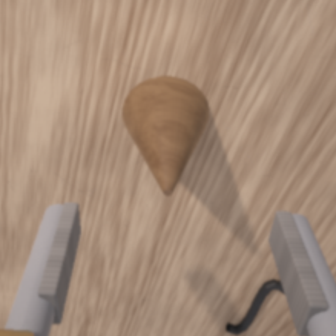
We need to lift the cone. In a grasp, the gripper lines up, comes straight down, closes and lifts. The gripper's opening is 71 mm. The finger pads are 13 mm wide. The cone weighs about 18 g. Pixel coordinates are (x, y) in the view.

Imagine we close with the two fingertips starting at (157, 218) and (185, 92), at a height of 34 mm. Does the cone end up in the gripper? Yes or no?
Yes
